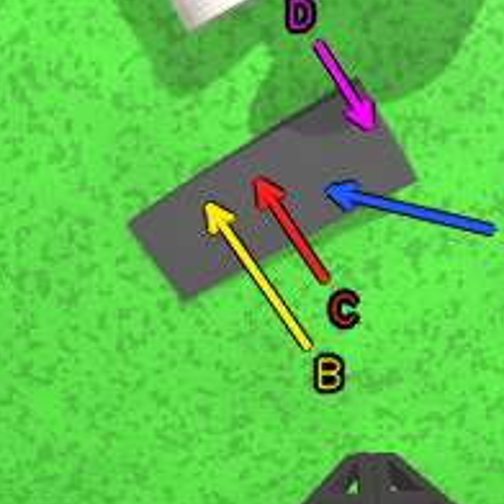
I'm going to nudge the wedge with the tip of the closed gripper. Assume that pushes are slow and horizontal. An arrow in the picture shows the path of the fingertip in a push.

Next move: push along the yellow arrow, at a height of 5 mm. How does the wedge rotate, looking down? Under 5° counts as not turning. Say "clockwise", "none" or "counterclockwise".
clockwise
